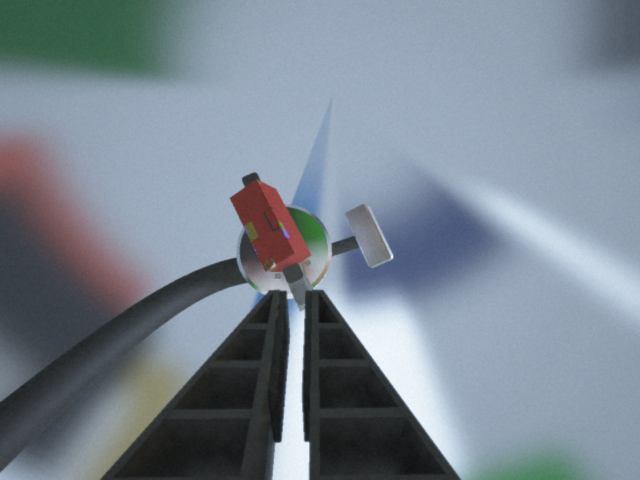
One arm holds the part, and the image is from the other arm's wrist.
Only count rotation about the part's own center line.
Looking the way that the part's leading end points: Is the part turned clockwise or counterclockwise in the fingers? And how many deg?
clockwise, 4°

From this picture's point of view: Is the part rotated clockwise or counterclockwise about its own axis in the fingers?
counterclockwise

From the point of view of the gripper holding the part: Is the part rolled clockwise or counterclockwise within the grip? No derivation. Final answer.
clockwise
